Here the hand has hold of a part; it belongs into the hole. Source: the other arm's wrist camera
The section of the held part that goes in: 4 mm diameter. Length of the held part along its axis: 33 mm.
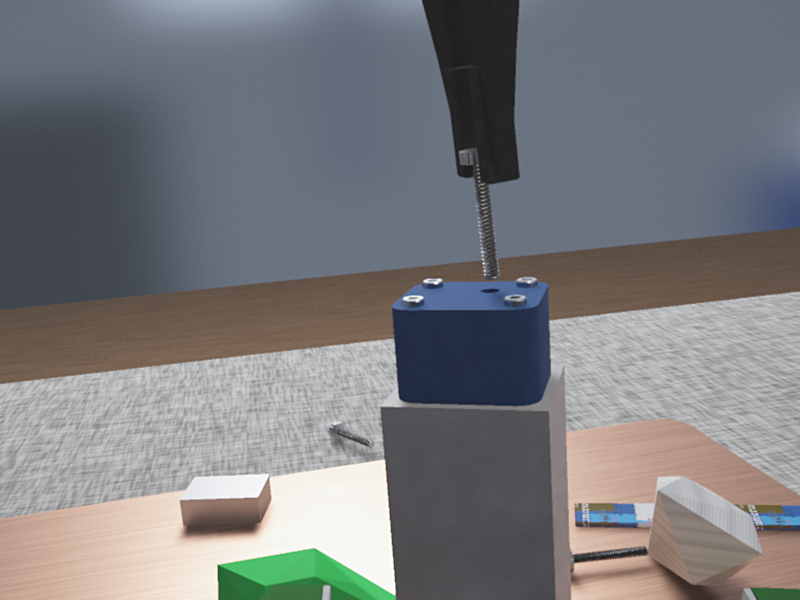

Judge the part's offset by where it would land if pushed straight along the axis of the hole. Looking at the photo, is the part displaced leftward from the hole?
No
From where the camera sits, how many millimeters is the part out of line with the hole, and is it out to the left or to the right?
0.7 mm, to the right
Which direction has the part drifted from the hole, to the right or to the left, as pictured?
It has drifted to the right.
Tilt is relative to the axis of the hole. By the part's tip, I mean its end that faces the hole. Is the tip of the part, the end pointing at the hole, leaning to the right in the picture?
Yes
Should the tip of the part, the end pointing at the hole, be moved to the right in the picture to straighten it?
No
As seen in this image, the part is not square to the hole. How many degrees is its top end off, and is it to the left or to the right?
3 degrees, to the left
